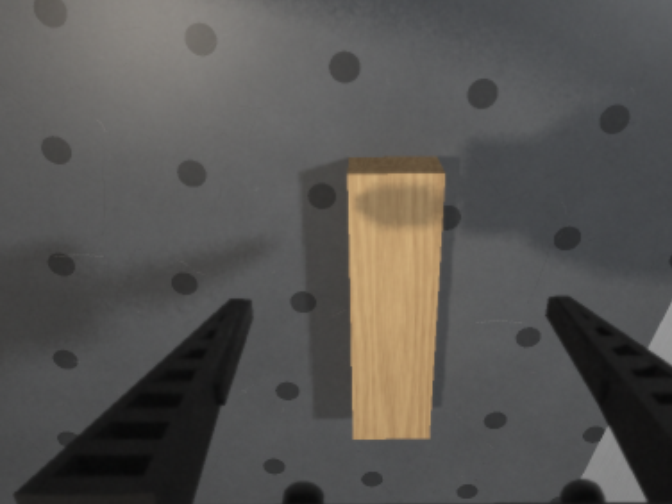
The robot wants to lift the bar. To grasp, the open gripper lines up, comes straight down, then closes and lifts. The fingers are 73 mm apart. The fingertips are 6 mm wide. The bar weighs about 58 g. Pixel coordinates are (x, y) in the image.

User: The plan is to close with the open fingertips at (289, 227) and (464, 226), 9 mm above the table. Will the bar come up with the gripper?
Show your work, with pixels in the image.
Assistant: Way in: clear.
The fingers overlap it by 11 mm from their tips.
Width at the pads: 36 mm
Once gripped, the pads press on it head-on.
Weight: about 58 g
Center of mass: (391, 308), 40 mm horizontally from the middle of where it's gripped
The pads can hold that.
Answer: Yes.
